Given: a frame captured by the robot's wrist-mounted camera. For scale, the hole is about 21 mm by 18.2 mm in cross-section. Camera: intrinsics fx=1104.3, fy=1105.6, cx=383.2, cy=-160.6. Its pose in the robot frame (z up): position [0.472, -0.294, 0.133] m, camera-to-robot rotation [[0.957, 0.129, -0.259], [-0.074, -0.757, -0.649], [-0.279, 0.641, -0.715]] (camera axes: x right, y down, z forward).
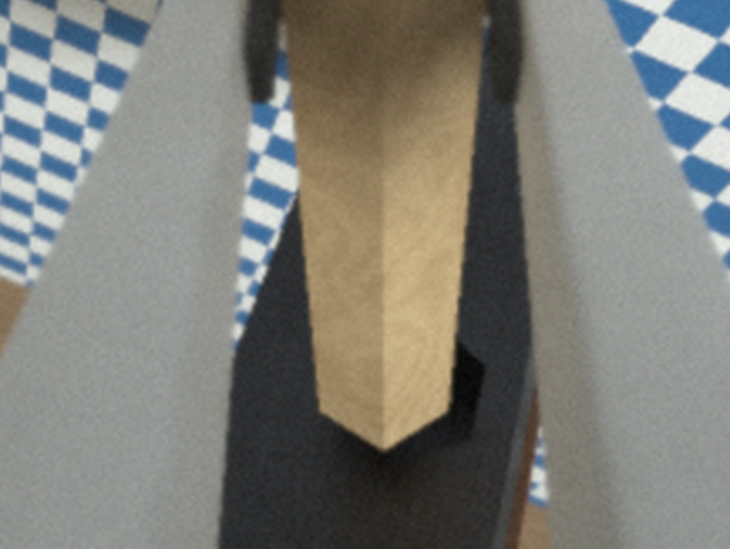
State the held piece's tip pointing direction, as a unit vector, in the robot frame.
[-0.08, -1.00, 0.00]
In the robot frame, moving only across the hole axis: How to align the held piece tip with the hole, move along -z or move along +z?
-z
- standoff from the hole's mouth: 9 mm
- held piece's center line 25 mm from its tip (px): (383, 286)
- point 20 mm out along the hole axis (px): (408, 321)
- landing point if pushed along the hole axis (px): (388, 400)
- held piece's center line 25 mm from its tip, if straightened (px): (368, 282)
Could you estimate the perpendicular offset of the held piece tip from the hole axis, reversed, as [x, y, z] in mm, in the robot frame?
[3.5, 0.0, -2.8]
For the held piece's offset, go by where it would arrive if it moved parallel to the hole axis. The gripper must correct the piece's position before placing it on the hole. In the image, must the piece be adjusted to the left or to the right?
To the right
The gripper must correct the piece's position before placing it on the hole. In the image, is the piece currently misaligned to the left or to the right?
To the left
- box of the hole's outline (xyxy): [348, 320, 484, 460]
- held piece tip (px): (383, 372)
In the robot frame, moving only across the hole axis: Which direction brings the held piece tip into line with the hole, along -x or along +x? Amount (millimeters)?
4 mm +x
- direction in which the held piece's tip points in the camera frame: [0.00, 0.75, 0.67]
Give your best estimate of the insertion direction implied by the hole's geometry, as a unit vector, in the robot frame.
[0.00, -1.00, 0.00]
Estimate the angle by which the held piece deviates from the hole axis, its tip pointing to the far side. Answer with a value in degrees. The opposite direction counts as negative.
+2
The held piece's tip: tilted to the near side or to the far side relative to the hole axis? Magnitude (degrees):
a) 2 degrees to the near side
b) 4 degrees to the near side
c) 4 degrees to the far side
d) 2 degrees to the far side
d
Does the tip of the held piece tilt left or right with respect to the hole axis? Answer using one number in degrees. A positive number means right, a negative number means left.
-4
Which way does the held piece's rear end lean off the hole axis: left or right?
right
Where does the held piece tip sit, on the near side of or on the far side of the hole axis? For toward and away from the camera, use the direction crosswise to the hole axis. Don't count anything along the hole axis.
near side
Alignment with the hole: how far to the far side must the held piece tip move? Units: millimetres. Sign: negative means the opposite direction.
+1
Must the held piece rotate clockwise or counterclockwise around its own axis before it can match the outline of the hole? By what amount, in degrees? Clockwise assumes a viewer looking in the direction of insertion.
16 degrees clockwise
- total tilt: 4 degrees
